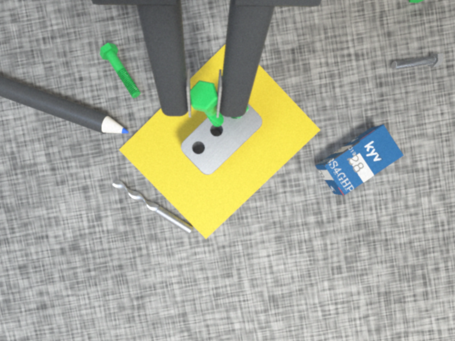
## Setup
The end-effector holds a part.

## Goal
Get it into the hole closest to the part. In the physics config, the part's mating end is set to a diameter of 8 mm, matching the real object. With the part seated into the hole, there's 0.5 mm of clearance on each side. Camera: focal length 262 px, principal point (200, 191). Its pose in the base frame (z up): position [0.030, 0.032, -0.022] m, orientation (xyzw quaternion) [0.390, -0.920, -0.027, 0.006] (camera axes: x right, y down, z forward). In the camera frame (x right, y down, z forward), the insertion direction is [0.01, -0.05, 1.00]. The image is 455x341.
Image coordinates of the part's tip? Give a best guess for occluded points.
(217, 120)
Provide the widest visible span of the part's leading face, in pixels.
13 px
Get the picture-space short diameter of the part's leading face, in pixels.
12 px
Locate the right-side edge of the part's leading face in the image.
(223, 120)
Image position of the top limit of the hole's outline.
(216, 123)
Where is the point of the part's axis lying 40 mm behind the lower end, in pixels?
(203, 96)
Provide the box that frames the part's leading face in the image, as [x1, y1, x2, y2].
[211, 114, 223, 126]
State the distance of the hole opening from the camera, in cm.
18.8 cm
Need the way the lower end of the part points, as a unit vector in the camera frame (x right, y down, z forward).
[0.23, 0.02, 0.97]
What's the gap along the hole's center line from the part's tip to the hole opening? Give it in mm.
Hard to tell from nearly end-on: roughly 12 to 31 mm. A side view would help.
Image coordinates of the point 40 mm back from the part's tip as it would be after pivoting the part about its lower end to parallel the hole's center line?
(222, 101)
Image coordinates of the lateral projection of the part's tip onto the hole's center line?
(218, 123)
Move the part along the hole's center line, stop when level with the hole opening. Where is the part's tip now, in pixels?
(215, 127)
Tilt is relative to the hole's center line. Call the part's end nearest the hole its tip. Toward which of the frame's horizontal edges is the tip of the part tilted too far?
Toward the bottom edge
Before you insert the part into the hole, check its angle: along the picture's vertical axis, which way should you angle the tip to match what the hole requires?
Up
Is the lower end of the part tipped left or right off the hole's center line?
Right
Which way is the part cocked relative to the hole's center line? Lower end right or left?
Right
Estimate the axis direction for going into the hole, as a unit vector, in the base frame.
[0.00, 0.00, -1.00]
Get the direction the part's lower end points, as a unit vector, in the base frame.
[-0.20, -0.11, -0.97]
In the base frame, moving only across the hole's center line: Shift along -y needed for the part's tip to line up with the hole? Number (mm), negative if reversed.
-1.0
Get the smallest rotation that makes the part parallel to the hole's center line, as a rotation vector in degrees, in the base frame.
[6, -12, 0]
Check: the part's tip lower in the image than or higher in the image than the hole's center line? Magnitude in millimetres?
Higher, 1.9 mm
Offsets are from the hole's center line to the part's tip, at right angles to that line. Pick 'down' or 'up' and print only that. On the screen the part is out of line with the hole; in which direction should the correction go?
down
